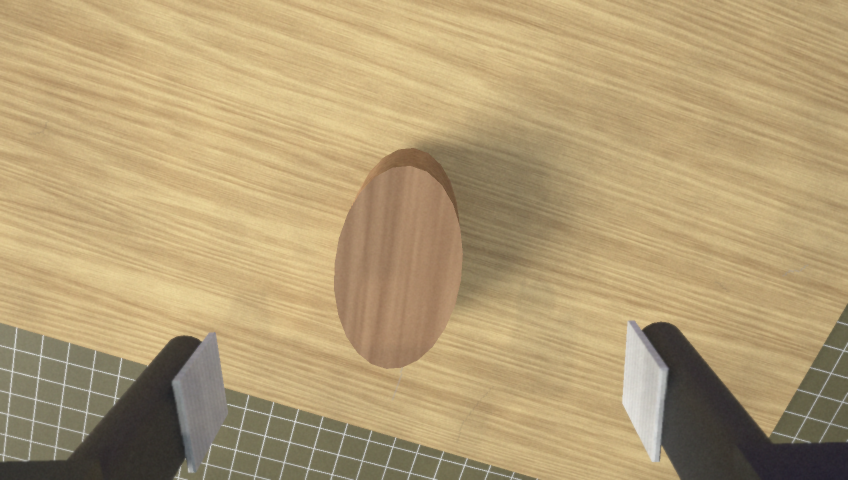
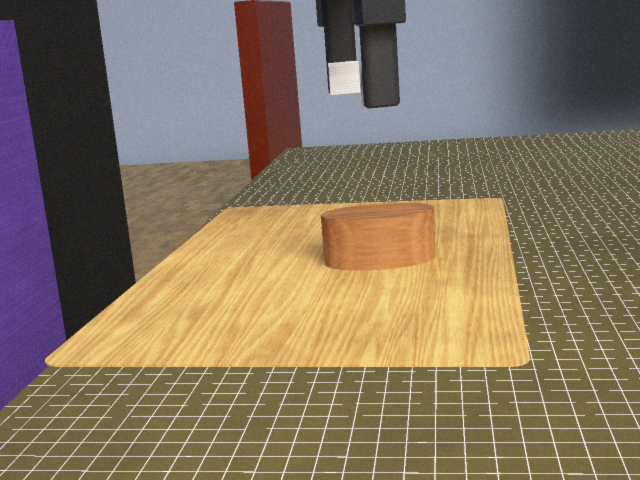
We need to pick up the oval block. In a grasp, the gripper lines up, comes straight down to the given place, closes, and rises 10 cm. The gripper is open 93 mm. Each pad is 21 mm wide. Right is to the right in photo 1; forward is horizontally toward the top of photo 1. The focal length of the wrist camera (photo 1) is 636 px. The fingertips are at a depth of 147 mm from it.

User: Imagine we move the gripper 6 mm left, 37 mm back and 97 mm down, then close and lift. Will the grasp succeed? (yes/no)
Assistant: yes

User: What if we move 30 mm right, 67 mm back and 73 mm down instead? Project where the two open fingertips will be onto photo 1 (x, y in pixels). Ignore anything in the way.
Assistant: (380, 432) and (630, 426)

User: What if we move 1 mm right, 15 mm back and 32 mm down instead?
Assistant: (267, 363) and (592, 354)

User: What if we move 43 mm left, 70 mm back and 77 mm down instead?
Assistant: (193, 432) and (436, 426)
